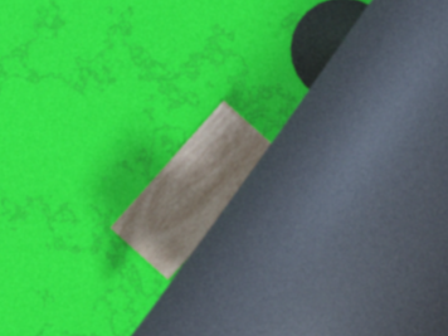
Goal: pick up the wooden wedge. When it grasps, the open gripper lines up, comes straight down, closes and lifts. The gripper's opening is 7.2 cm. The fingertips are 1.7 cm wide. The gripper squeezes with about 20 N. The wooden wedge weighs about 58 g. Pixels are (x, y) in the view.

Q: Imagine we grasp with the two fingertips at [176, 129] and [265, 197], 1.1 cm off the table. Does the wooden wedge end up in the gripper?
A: Yes
